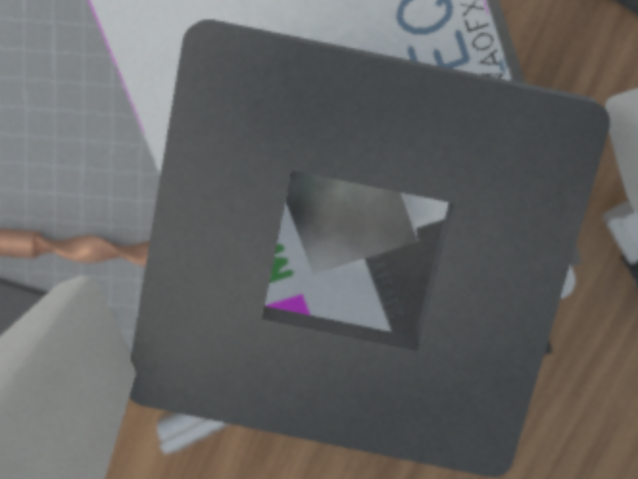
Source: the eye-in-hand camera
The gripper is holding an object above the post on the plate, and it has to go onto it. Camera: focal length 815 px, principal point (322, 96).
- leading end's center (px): (355, 250)
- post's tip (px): (346, 208)
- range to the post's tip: 14.4 cm
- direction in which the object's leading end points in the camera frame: [0.04, -0.22, 0.98]

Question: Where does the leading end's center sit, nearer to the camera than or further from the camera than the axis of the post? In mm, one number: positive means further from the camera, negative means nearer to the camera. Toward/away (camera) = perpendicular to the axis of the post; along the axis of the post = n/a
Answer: -3

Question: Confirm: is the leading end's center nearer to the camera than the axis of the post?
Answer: yes

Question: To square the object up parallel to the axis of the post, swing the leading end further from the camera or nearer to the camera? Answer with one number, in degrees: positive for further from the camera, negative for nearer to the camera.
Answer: 0.3

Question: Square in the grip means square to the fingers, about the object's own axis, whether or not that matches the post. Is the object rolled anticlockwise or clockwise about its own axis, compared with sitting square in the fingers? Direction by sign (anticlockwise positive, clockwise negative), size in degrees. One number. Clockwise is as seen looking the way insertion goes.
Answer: -31.2

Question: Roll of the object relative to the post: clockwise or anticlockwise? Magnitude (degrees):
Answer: 31.1 deg clockwise

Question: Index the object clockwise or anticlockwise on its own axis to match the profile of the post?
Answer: anticlockwise
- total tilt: 0.5 deg
